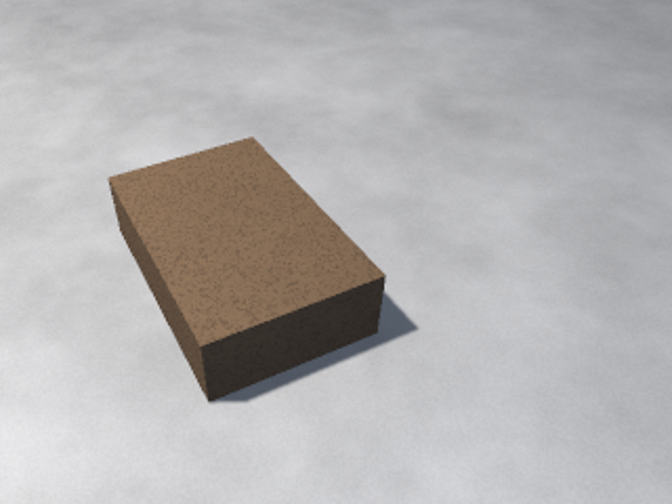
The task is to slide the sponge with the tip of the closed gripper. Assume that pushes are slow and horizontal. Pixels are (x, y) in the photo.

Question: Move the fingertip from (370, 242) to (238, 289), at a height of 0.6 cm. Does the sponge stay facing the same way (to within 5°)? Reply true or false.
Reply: false

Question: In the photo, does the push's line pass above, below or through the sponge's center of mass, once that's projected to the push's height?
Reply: Below it

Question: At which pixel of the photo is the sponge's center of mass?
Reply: (233, 250)

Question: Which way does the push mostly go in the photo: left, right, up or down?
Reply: left
